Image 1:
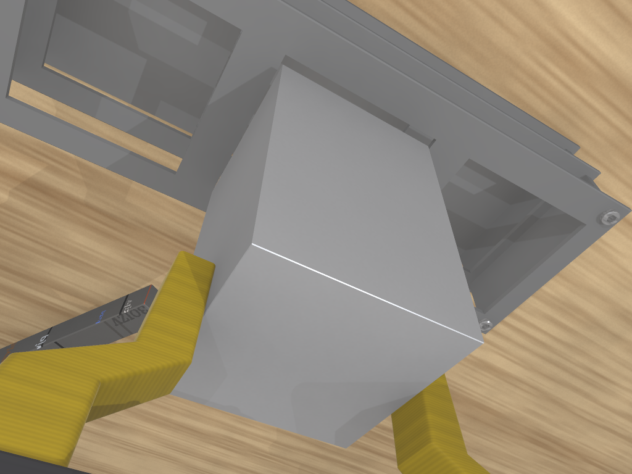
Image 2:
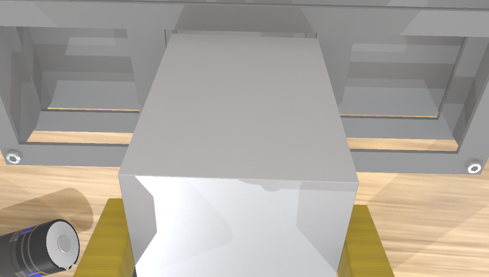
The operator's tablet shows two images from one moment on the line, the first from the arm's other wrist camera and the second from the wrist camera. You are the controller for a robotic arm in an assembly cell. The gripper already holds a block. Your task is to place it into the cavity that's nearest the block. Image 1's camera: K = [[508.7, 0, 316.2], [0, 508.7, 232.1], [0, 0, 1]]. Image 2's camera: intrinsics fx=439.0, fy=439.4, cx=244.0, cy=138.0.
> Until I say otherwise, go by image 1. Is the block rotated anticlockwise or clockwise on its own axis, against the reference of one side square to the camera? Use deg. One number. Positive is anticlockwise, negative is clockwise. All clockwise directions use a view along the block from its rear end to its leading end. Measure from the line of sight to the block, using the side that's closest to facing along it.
-28
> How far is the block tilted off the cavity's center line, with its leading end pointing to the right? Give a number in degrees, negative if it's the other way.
1
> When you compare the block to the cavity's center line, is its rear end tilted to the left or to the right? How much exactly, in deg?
left, 1°
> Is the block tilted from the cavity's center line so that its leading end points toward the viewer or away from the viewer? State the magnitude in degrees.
toward, 2°
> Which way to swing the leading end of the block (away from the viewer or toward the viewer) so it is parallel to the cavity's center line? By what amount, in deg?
away, 2°
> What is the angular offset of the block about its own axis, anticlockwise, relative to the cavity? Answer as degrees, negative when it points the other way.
0
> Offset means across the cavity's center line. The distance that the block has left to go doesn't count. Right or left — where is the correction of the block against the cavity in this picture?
Right
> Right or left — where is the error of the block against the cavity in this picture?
Left
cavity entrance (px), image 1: [320, 166]
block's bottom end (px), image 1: [315, 169]
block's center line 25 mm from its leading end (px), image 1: [314, 217]
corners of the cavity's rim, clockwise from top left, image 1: [285, 54], [436, 139], [346, 251], [212, 191]
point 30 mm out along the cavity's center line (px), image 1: [319, 220]
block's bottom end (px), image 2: [243, 98]
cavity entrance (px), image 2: [239, 96]
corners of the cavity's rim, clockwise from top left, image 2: [164, 29], [317, 33], [301, 150], [175, 147]
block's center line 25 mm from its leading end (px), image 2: [241, 135]
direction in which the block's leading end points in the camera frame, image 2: [0.02, -0.59, 0.81]
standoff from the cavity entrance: 0.002 m
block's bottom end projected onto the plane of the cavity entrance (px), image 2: [243, 95]
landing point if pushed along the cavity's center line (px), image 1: [316, 165]
